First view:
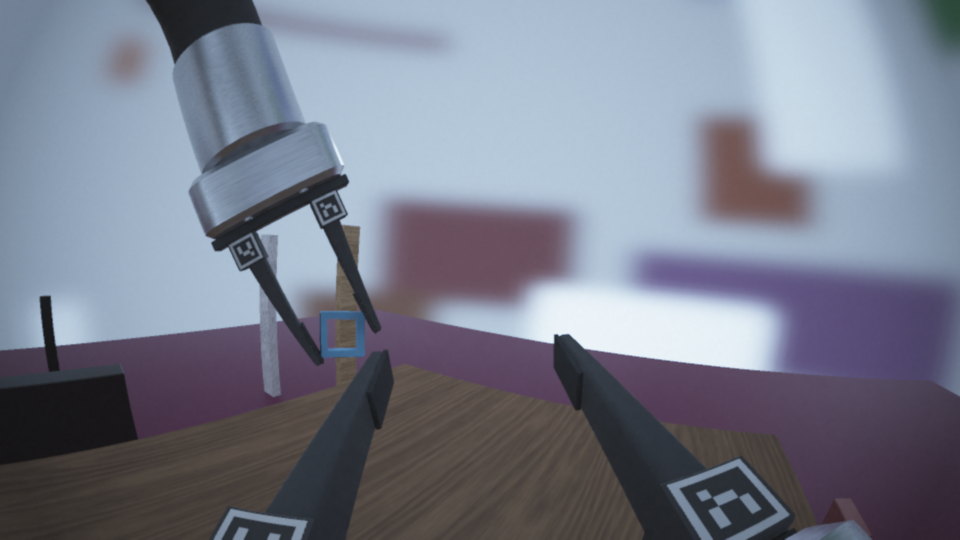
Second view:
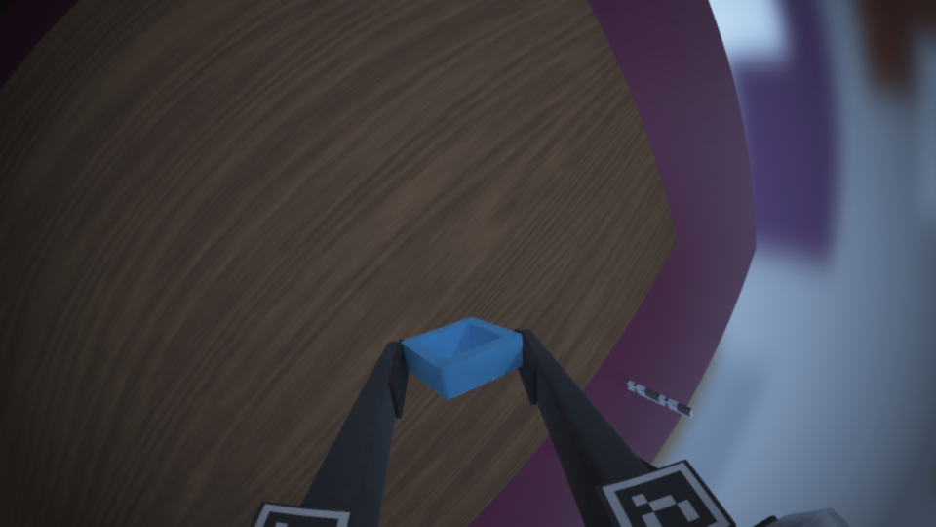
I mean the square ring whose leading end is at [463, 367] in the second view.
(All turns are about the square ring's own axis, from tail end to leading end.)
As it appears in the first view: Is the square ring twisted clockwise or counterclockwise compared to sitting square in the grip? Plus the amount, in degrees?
29° clockwise
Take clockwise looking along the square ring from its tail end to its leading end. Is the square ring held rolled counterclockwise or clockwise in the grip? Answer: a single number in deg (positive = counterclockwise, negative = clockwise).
29
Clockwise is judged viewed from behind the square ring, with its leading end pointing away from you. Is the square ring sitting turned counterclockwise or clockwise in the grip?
counterclockwise
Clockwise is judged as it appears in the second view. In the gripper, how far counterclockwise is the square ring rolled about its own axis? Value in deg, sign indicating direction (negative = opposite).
29
